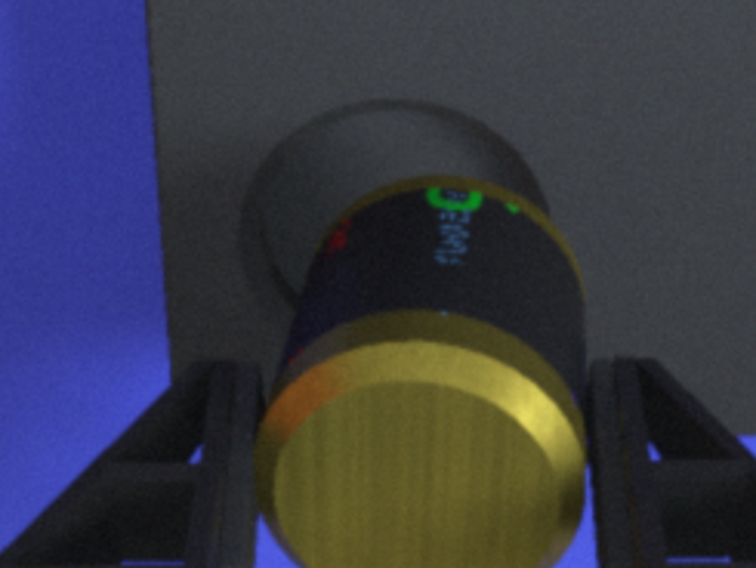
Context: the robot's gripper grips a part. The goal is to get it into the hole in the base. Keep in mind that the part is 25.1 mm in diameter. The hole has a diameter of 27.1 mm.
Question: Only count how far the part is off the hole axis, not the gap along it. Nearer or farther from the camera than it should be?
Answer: nearer

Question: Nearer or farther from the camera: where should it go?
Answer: farther

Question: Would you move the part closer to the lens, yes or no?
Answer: No

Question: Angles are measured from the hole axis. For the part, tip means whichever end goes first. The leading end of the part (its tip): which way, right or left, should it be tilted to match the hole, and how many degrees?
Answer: Left, 5°

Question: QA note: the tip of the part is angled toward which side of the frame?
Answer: Right

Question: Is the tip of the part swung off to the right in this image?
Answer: Yes.

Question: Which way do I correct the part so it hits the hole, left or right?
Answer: left

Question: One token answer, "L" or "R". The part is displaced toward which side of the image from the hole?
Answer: R

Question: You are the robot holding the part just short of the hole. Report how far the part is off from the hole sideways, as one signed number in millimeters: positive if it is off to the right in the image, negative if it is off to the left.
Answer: +5 mm
